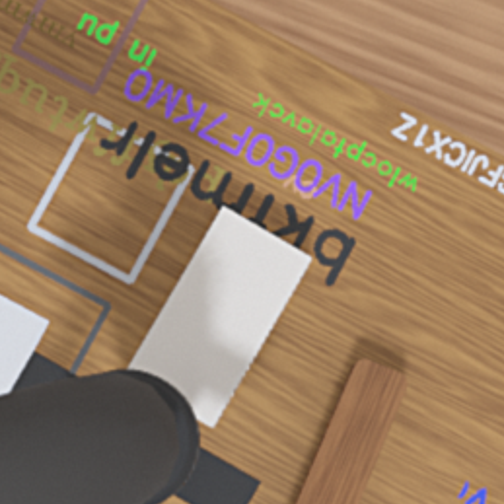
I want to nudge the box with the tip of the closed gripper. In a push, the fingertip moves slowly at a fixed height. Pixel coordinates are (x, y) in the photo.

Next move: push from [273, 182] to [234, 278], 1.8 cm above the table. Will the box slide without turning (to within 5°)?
Yes.

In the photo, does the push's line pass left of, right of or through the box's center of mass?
Through it

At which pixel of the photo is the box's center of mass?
[218, 319]

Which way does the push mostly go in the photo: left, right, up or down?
down
